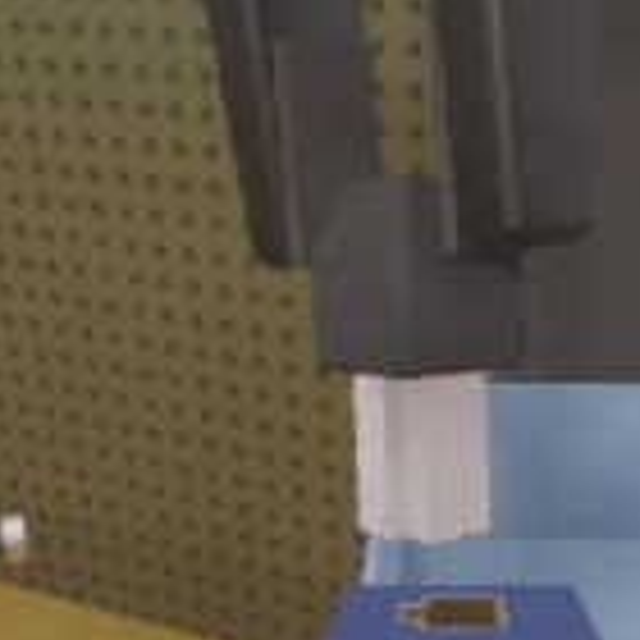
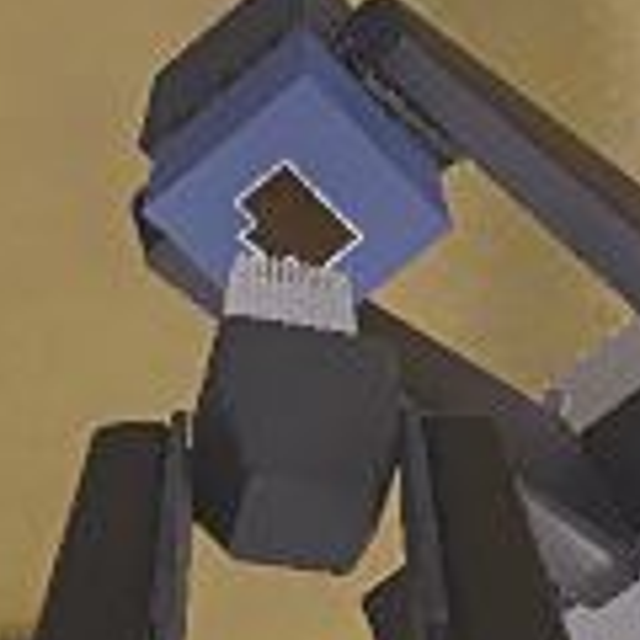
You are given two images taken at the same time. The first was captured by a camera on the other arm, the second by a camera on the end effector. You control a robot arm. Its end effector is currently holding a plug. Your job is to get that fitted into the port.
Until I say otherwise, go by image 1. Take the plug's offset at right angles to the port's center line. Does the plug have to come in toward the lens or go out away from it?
out
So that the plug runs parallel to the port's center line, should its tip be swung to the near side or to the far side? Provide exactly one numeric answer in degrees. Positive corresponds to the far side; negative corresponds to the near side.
-5
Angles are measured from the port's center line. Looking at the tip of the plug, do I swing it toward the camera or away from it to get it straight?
Toward
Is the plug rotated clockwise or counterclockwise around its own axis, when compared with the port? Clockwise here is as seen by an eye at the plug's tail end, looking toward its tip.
Counterclockwise
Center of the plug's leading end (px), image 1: (424, 527)
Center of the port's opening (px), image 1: (462, 611)
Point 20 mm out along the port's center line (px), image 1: (462, 399)
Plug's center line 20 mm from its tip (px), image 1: (417, 313)
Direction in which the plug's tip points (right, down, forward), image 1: [0.03, 1.00, 0.06]
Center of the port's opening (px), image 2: (298, 220)
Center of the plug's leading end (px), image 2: (284, 288)
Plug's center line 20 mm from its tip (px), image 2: (294, 421)
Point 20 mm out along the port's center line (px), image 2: (302, 319)
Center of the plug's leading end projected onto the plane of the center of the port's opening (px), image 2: (284, 249)
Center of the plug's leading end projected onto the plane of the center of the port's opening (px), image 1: (424, 615)
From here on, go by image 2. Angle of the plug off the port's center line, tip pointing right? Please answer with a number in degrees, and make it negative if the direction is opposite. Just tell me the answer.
-2
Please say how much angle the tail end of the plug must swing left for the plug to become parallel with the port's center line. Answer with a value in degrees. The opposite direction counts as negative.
2
